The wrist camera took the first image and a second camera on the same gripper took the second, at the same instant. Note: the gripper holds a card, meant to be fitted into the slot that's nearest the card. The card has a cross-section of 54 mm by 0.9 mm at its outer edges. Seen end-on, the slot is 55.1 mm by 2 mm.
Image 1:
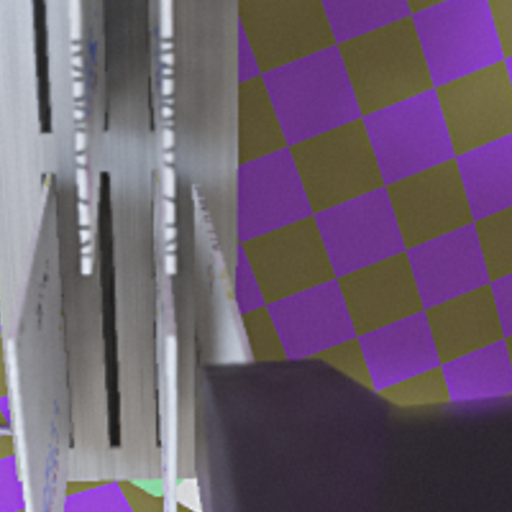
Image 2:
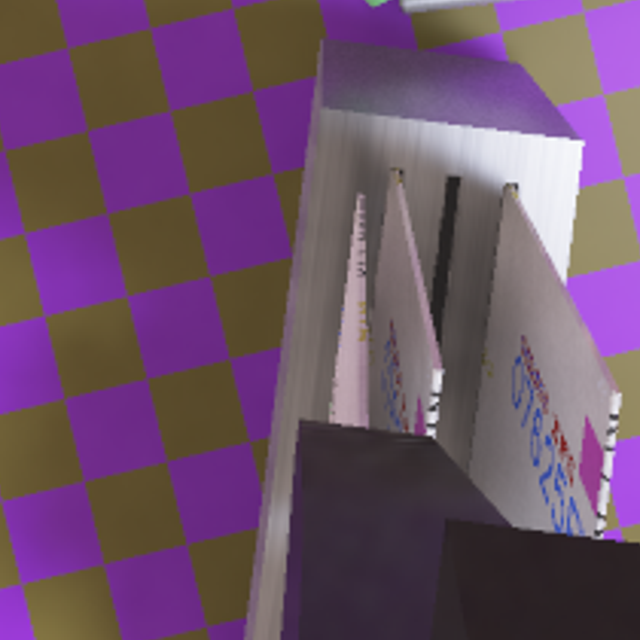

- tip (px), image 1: [196, 335]
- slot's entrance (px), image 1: [109, 321]
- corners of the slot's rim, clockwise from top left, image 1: [97, 175], [109, 174], [120, 446], [109, 446]
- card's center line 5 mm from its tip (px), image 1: [200, 351]
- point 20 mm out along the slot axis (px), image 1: [107, 385]
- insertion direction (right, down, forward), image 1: [-0.01, -0.28, 0.96]
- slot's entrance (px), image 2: [431, 354]
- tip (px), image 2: [337, 376]
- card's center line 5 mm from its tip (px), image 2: [336, 397]
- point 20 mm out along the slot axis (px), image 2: [449, 441]
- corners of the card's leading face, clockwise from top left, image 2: [356, 202], [362, 203], [318, 549], [312, 548]
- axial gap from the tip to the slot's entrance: 7.2 mm
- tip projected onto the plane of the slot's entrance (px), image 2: [336, 348]
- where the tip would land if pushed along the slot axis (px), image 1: [194, 314]
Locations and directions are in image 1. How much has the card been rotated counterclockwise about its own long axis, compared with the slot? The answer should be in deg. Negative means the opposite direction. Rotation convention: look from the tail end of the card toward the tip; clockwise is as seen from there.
0
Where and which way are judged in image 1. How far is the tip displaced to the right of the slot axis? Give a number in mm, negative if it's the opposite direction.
14.6
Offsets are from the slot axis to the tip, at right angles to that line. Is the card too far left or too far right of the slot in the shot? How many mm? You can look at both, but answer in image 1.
Right, 14.6 mm
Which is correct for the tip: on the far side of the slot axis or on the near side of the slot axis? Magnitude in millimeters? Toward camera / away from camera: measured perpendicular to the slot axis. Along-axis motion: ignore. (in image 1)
0.6 mm to the near side
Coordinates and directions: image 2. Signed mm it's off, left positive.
14.4 mm
